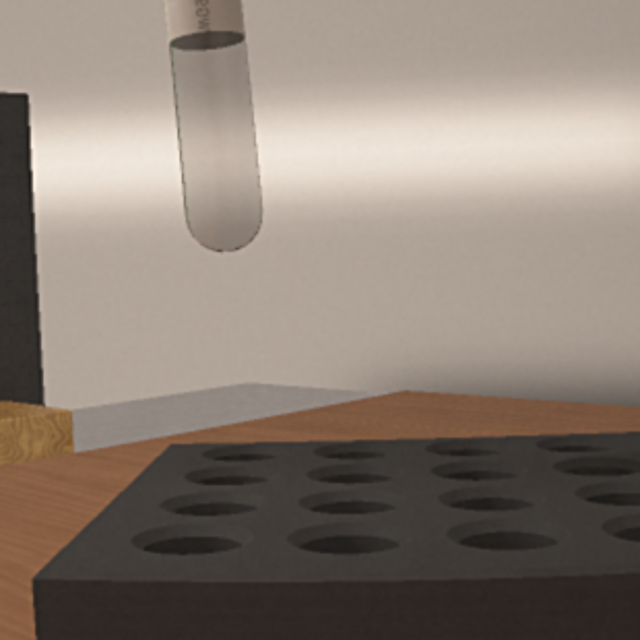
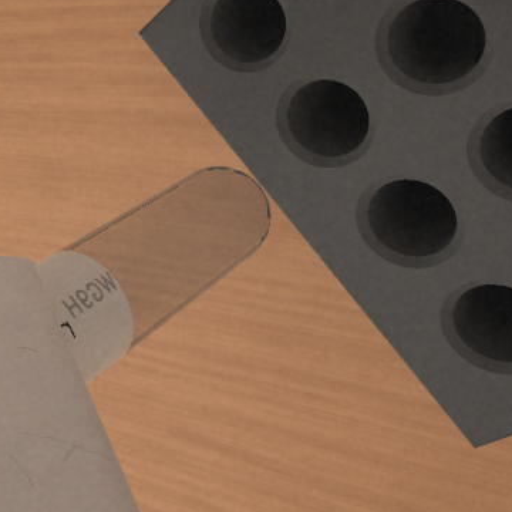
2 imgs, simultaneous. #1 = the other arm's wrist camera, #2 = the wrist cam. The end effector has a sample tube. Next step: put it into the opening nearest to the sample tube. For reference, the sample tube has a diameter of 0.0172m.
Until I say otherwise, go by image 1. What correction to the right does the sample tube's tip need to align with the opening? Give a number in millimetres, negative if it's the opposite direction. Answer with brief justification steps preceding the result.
Leading end at (227, 251), opening at (231, 475)
Gap along the axis ≈ 50.0 mm
Pushed straight in, it lands at (236, 476)
Its miss has a component of 5.1 px to the right
Scale that way ≈ 4.46 px/mm
Offset = 5.1 / 4.46 = 1.1 mm
Answer: -1.1

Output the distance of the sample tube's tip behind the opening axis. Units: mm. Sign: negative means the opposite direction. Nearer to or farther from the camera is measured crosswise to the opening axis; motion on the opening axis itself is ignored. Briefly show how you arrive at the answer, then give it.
Image 1: leading end at (227, 251), opening at (231, 475)
Image 2: leading end at (241, 200), opening at (324, 121)
Let g be the gap along the axis, d the offset away from image 1's camera, and s the offset to the right in image 1
s ≈ 1.2 mm
In image 1 it looks 48.7 mm out along the axis: 0.98 g + 0.2 d = 48.7
In image 2 it looks 1.9 mm across the axis (down is positive): -1.0 d - 0.09 s = 1.9
Solving: g = 50.1 mm, d = -2.0 mm
Answer: -2.0

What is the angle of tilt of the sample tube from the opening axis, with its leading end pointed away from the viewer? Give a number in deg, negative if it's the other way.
-3

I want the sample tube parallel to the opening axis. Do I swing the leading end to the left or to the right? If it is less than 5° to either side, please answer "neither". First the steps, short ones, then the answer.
Leading end at (227, 251)
50 mm back along its center line: (206, 30)
If it were straight, that would be at (215, 26)
The difference has a component of 9.3 px to the left
At about 4.5 px/mm, that's 9.3 / 4.5 = 2.1 mm
Its back end leans asin(2.1 / 50) = 2° that way, so its leading end points to the right
Answer: neither

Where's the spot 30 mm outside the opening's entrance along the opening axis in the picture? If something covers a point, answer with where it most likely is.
(226, 342)

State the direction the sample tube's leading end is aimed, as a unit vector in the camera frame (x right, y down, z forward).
[0.09, 1.00, 0.02]

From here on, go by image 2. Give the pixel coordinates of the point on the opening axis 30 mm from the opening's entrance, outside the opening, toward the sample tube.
(272, 162)

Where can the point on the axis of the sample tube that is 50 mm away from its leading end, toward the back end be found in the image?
(70, 315)

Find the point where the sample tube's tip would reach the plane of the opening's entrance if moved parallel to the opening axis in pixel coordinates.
(334, 123)
